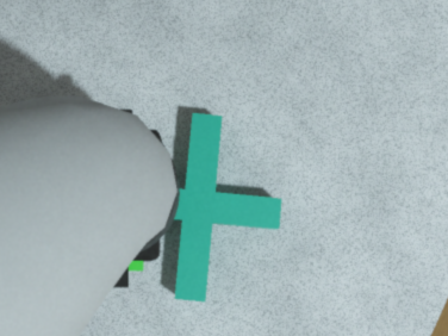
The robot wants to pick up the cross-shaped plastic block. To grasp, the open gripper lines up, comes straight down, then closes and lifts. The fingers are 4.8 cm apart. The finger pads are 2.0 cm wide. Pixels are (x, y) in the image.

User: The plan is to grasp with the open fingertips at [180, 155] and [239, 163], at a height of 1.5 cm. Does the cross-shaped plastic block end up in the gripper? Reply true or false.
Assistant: true
